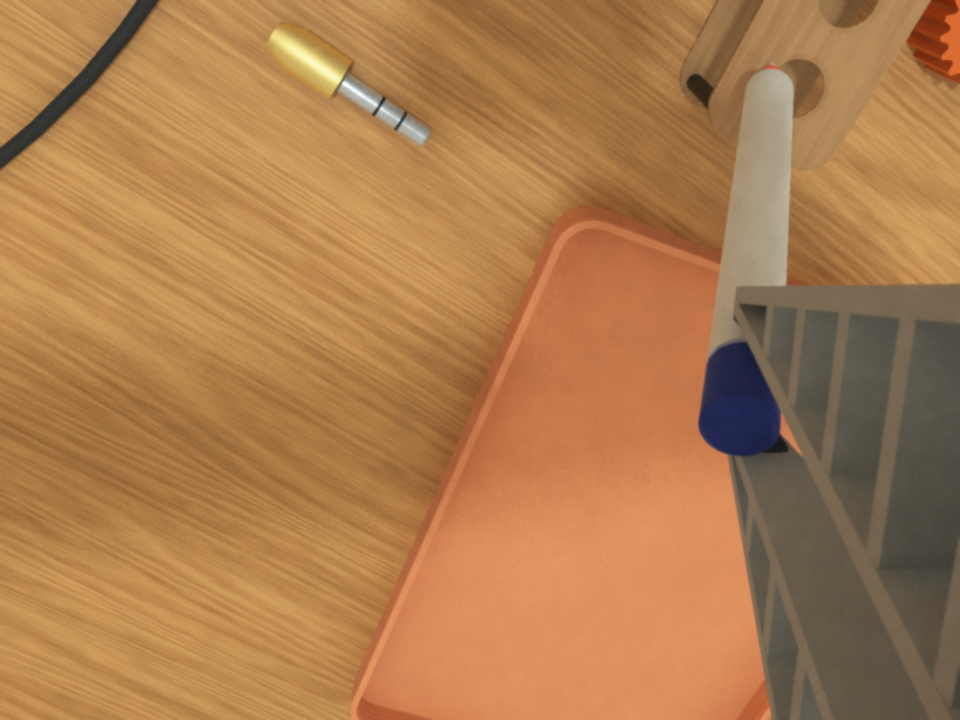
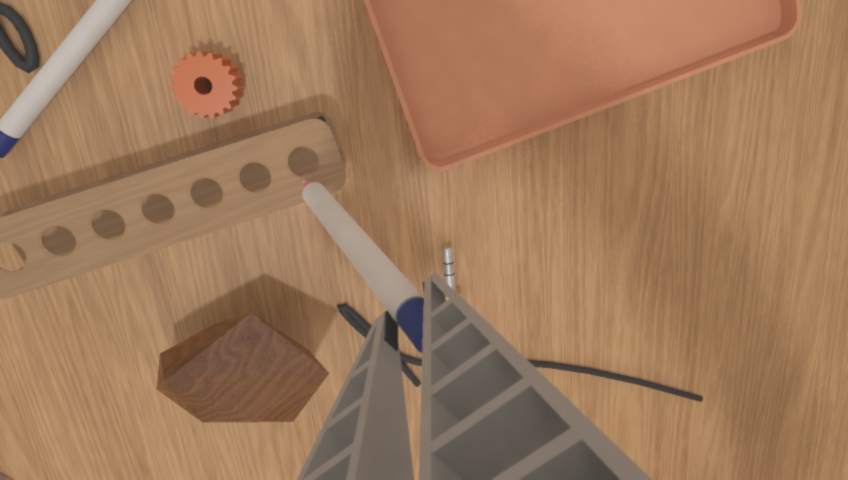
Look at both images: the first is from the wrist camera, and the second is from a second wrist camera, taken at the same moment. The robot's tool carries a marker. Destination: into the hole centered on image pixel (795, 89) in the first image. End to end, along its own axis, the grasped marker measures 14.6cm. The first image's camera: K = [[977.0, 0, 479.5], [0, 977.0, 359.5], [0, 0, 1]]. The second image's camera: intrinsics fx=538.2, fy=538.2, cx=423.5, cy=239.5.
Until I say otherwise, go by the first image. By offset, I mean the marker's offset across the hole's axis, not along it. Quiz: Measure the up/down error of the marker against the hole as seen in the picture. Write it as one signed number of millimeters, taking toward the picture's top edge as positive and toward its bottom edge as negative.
+6 mm

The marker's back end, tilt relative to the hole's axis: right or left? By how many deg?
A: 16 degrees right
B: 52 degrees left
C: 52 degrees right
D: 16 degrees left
D

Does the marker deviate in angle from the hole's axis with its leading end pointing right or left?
Right

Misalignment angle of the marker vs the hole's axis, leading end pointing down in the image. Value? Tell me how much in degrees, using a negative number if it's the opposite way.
-9

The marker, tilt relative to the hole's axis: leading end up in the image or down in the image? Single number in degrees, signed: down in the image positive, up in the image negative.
-9

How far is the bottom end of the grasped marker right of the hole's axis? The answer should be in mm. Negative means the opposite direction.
-7
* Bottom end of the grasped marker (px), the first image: [771, 64]
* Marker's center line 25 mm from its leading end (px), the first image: [768, 101]
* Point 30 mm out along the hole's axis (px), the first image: [834, 118]
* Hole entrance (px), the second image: [303, 162]
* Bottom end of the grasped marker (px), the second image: [304, 181]
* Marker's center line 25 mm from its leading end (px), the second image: [317, 197]
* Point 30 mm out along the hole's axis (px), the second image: [298, 174]
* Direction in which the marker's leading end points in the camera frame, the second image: [-0.43, -0.39, 0.82]
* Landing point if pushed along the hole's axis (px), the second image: [304, 181]
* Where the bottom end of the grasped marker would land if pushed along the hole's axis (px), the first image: [771, 64]

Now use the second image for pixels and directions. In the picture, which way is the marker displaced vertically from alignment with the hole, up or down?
Down

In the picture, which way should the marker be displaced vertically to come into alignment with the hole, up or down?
Up
